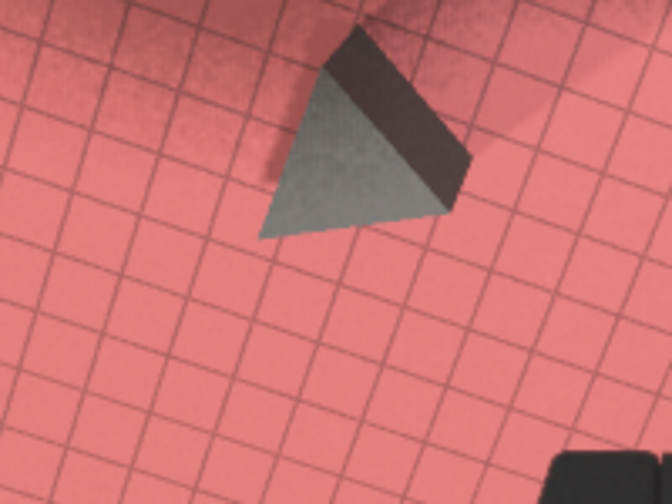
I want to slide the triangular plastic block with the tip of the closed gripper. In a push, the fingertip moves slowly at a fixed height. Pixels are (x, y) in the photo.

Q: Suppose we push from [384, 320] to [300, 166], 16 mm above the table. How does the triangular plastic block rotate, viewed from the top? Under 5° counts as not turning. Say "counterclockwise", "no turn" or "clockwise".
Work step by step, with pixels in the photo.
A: In the photo, it goes mostly up.
The center of mass is at [361, 146].
The push's line passes left of the center of mass.
Pushing up, left of the center of mass, turns it clockwise.
Answer: clockwise
